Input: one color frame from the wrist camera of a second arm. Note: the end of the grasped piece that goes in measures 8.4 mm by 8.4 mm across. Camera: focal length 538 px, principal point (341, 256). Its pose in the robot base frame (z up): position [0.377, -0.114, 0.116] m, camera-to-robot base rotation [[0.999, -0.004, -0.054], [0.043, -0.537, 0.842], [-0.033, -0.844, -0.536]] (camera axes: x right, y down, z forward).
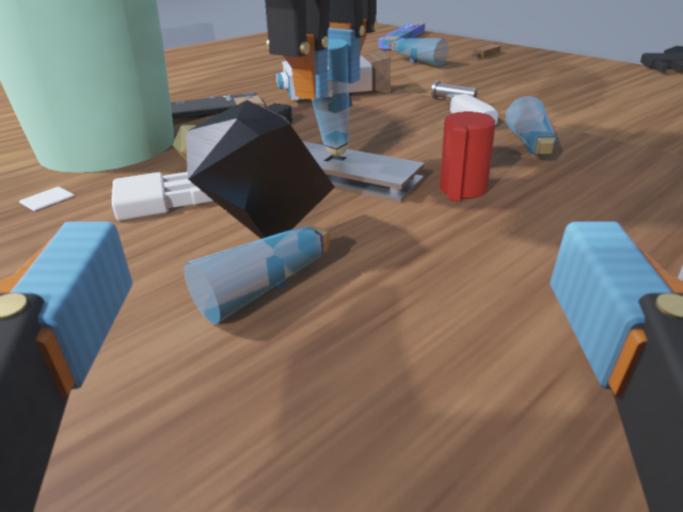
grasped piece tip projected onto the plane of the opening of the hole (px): (338, 157)
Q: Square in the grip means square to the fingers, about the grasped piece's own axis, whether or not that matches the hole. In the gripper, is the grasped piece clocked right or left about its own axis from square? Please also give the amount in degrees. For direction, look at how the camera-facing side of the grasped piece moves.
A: Can't tell exactly from this view: somewhere between 32 deg left and 1 deg left. I'd look again from closer, or from another side.
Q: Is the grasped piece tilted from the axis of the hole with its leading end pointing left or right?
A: right
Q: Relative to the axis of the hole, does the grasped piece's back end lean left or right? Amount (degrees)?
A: left, 6 deg
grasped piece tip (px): (338, 153)
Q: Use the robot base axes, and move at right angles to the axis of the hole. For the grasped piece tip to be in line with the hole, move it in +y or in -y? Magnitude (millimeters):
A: -y, 1.4 mm
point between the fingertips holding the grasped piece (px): (328, 87)
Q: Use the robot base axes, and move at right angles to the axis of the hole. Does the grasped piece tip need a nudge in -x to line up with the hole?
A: yes
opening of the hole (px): (335, 159)
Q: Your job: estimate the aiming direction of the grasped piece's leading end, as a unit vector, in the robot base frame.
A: [0.09, 0.05, -0.99]
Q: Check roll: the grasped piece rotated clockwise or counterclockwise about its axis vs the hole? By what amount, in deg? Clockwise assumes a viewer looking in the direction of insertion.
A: Can't tell exactly from this view: probably between 43 deg clockwise and 12 deg clockwise. A closer look or another angle would help.
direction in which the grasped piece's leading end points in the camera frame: [0.13, 0.81, 0.57]
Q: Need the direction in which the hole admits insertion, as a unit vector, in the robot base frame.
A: [0.00, 0.00, -1.00]
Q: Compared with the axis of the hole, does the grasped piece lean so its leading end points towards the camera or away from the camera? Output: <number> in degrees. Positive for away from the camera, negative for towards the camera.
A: 3
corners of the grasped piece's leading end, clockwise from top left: (331, 154), (338, 150), (345, 152), (338, 156)
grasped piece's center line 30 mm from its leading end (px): (330, 96)
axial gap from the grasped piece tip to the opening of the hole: 2.4 mm
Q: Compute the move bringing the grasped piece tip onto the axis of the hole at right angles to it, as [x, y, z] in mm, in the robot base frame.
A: [-1.5, -1.4, 0.0]
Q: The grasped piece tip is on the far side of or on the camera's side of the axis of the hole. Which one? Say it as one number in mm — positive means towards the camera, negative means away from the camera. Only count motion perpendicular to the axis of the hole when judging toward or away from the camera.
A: -1.3
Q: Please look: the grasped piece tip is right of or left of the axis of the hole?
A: right
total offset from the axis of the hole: 2.1 mm
